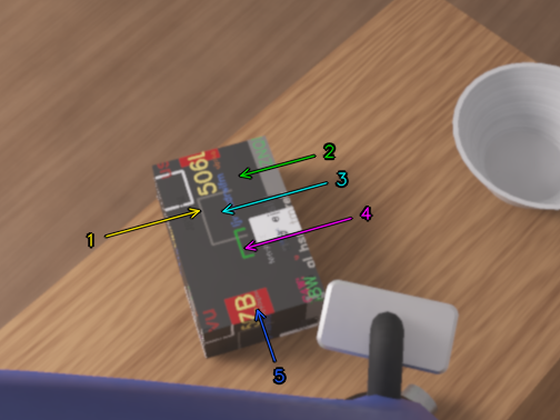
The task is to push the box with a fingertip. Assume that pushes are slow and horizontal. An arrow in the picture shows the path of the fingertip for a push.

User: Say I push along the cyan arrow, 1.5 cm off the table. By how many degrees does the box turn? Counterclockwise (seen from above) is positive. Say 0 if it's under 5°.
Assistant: 37
